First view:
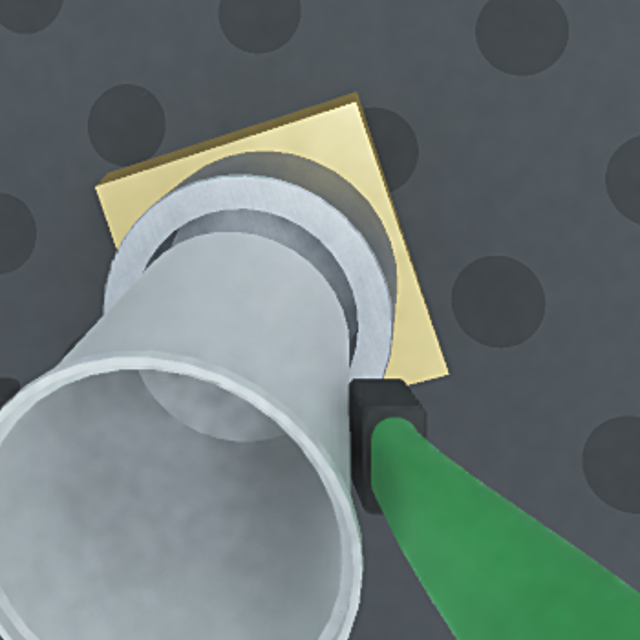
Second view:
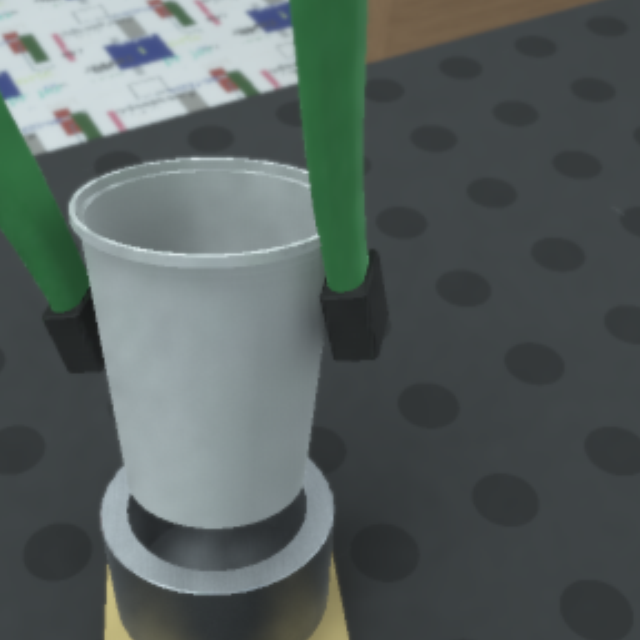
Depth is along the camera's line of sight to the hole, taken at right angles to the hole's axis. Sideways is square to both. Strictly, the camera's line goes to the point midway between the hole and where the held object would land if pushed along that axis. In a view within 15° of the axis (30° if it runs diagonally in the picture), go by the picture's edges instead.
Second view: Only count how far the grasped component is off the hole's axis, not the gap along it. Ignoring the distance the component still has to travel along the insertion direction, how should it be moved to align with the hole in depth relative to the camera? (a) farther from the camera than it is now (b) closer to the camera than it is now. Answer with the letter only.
b

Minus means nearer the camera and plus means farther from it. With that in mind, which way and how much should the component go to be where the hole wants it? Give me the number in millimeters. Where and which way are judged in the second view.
-0.6 mm

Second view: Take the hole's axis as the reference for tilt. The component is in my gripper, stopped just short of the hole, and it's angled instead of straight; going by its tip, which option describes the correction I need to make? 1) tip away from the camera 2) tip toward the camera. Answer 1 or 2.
1

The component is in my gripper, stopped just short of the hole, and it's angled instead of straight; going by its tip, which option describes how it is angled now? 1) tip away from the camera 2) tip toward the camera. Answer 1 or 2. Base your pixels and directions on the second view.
2

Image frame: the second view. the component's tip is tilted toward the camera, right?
yes

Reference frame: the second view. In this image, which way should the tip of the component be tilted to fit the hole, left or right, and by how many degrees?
Right, 2 degrees

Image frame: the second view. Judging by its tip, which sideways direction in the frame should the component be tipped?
Right
